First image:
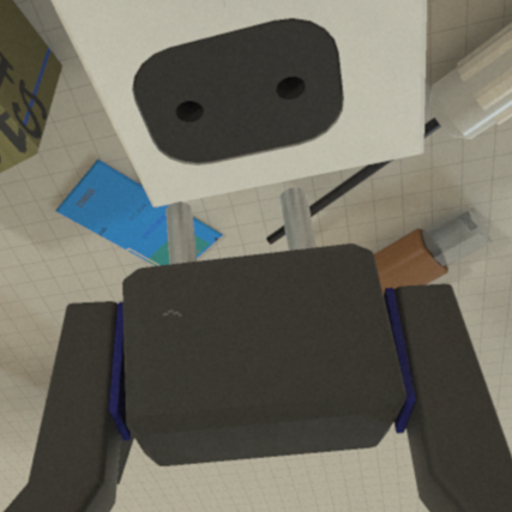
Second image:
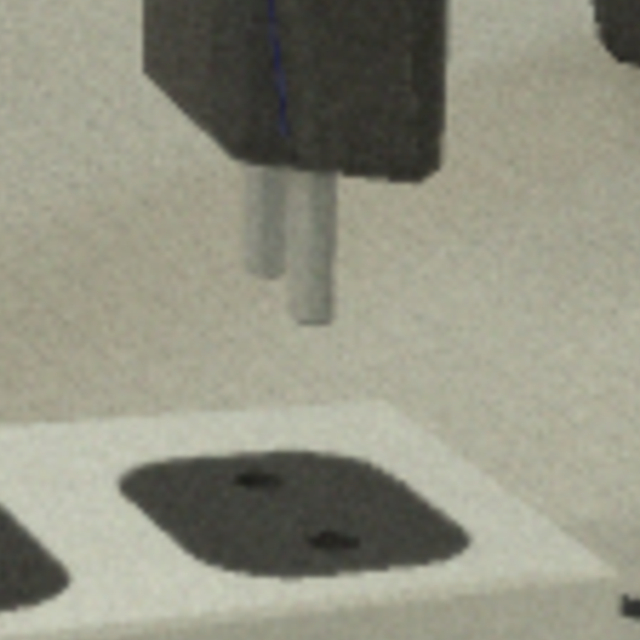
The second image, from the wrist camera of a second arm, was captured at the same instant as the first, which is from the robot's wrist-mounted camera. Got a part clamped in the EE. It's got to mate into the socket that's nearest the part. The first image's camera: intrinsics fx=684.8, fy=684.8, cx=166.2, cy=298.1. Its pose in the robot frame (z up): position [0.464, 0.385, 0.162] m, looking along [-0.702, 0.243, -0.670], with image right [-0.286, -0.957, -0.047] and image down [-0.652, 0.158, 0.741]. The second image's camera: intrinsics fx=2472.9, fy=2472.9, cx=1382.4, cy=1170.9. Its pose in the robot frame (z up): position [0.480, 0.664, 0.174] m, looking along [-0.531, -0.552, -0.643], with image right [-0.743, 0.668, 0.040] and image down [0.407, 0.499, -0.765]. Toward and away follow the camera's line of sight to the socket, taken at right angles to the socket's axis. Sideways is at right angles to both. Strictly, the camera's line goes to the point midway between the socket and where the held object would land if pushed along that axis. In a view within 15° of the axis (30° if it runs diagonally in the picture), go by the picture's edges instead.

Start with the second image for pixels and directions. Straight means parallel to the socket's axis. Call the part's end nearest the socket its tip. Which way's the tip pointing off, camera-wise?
Toward the camera.
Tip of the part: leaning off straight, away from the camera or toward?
Toward
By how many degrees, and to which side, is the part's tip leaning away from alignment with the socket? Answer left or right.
4 degrees, left
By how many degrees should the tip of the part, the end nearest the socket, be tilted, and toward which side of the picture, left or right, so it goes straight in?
4° to the right
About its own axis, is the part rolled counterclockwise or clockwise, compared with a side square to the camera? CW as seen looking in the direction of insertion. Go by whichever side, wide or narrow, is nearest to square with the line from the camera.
counterclockwise
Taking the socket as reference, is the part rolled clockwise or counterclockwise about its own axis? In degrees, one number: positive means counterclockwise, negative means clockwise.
-9
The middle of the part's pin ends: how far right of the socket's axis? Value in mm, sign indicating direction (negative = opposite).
+0.6
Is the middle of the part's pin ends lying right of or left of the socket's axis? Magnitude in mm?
right, 0.6 mm
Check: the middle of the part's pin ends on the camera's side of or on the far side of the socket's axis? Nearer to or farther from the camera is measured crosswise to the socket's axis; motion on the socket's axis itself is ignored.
camera's side
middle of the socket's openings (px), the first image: (239, 100)
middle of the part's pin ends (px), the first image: (235, 200)
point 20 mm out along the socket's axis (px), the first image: (246, 182)
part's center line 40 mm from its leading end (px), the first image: (265, 434)
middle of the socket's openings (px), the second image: (295, 510)
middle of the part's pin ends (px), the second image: (287, 297)
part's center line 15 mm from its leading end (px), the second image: (289, 146)
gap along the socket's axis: 23.7 mm
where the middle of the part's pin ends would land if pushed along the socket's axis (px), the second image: (301, 517)
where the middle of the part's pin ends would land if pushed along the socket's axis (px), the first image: (227, 101)
